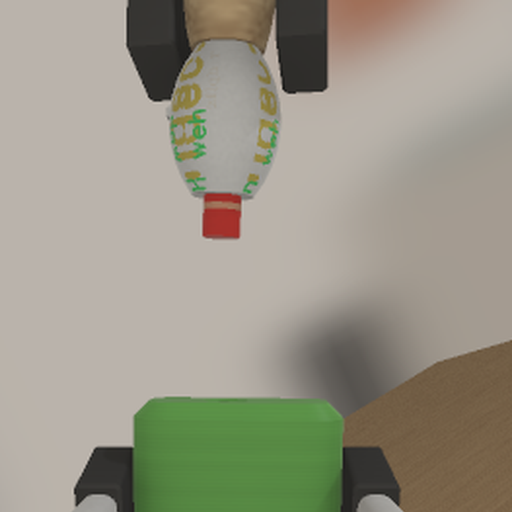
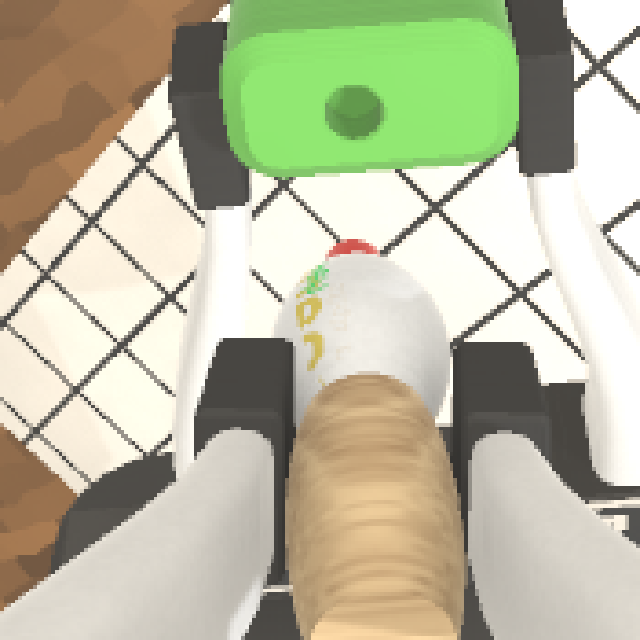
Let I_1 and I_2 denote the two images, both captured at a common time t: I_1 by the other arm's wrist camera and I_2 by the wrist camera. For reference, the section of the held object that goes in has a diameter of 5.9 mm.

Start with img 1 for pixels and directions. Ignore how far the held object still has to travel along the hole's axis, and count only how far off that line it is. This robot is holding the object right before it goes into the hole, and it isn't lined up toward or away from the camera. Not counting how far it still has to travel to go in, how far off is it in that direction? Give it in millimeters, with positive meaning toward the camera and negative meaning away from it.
+4.5 mm
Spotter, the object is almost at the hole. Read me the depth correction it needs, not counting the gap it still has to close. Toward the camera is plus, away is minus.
-4.5 mm
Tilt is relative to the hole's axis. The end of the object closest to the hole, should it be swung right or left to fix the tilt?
It should be swung right.
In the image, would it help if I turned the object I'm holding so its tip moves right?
Yes
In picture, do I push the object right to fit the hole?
Yes
